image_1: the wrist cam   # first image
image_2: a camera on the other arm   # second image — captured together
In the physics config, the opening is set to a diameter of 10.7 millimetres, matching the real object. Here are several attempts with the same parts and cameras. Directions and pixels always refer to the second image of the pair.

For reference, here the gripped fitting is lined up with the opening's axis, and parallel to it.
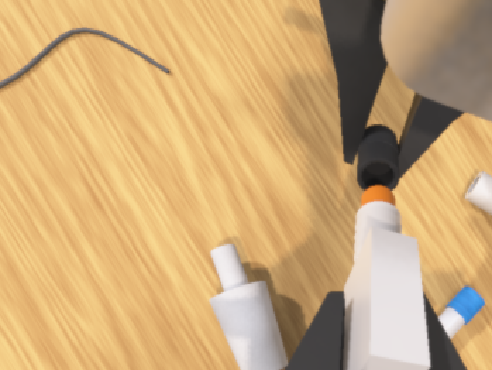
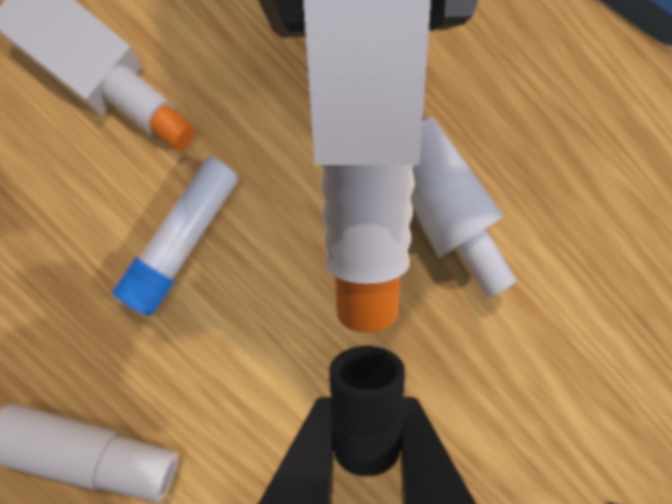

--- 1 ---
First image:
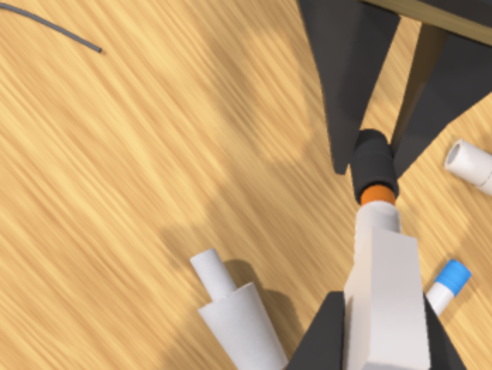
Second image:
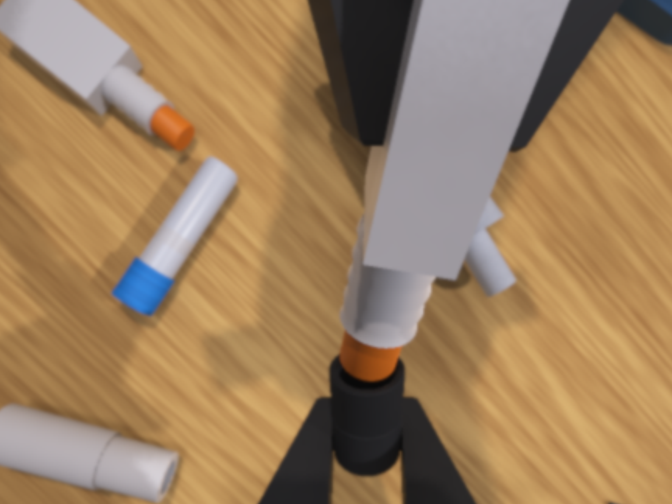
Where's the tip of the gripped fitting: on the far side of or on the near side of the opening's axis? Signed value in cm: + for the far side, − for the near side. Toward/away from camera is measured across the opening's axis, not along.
0.0

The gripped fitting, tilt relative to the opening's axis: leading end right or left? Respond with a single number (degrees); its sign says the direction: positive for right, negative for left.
-11

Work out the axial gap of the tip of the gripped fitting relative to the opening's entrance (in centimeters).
0.2

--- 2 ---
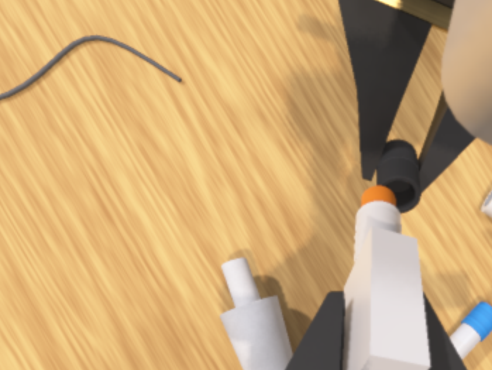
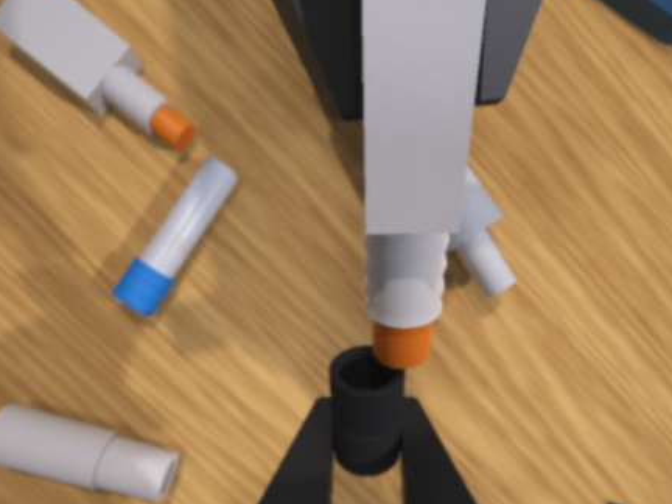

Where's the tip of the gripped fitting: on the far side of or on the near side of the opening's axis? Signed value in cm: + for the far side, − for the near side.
0.2

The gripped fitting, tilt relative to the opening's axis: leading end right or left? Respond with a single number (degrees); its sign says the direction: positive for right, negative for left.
1

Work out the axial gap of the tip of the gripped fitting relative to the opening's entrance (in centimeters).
0.3

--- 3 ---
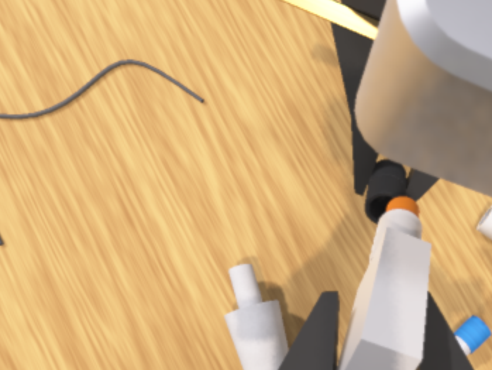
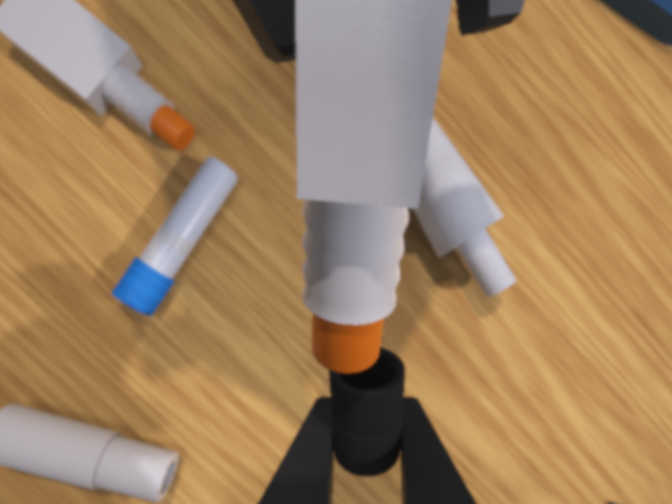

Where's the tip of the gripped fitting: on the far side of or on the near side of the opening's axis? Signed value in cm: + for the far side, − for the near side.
-1.0

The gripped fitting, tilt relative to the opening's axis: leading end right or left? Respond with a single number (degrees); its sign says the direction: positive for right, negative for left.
-5

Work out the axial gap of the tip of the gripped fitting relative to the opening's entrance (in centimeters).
1.2

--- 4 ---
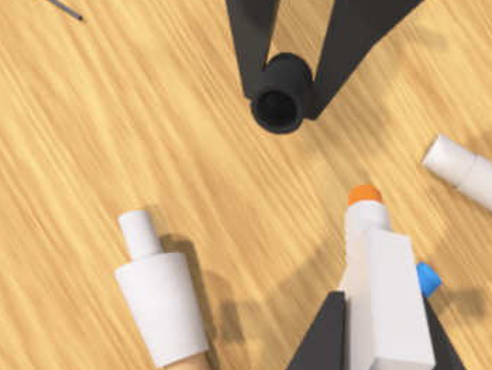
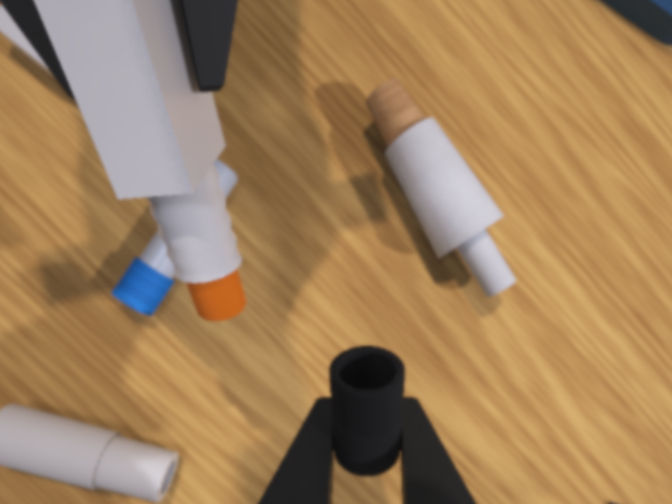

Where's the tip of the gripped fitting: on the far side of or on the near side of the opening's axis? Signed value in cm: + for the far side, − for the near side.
2.3

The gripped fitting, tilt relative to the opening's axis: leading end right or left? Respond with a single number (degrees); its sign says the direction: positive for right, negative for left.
5

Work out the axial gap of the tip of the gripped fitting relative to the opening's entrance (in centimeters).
0.2
